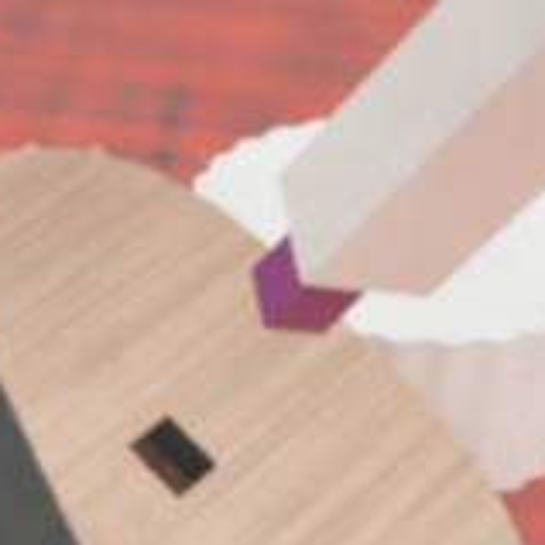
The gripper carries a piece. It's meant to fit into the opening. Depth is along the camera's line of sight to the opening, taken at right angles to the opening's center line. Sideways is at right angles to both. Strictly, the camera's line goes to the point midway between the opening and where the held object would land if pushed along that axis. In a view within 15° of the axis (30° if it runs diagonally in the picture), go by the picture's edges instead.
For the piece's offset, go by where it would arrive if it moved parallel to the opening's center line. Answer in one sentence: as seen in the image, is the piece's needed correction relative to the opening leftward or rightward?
Its needed correction is rightward.
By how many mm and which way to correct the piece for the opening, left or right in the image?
1.1 mm right
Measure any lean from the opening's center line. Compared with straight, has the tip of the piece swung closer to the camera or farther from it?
farther
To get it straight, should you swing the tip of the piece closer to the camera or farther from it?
closer
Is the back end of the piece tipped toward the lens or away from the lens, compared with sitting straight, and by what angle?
Toward the lens, 4°
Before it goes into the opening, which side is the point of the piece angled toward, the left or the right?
It's angled toward the left.
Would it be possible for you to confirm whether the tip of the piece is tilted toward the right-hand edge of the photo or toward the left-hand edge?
It is tilted toward the left-hand edge.
